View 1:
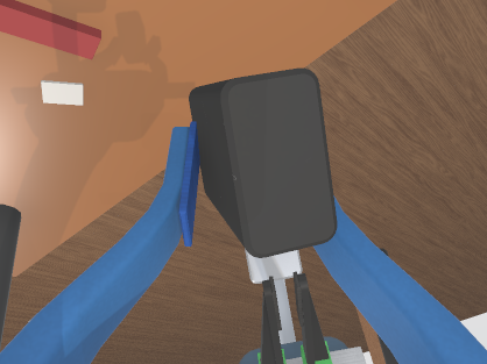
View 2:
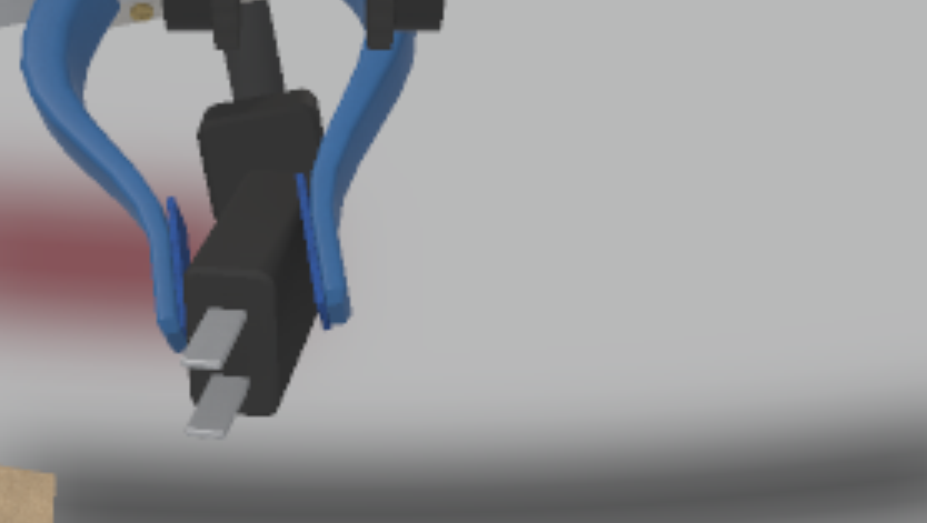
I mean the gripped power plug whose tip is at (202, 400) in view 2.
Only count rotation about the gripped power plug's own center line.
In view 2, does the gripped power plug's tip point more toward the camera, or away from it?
toward
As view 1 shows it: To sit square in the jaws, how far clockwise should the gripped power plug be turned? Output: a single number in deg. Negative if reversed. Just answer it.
9
